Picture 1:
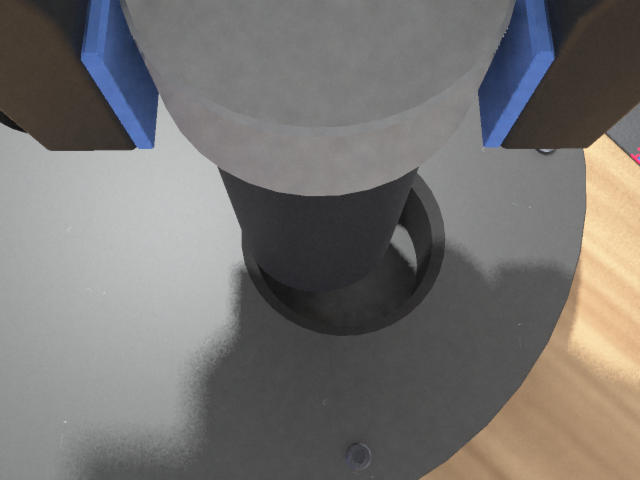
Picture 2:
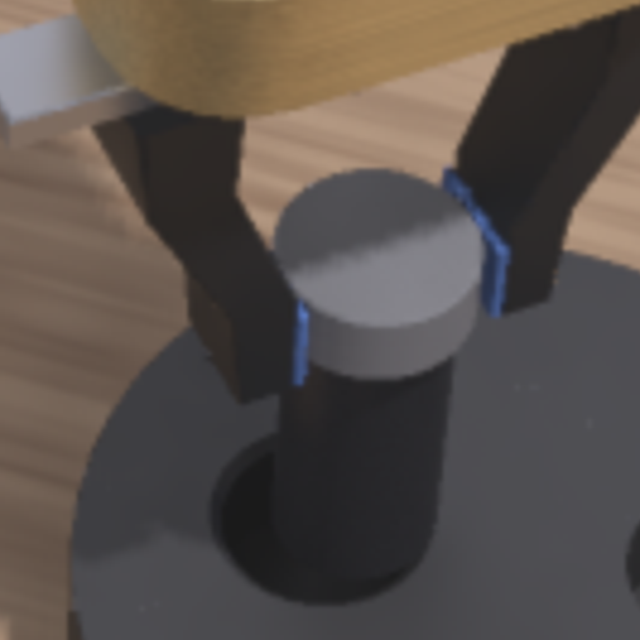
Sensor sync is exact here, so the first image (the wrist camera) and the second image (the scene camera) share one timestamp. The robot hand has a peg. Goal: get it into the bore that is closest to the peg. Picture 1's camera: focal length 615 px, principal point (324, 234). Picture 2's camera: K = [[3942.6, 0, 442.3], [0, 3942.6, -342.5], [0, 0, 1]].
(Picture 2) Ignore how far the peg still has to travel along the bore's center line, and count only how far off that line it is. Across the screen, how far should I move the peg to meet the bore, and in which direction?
5 mm to the left
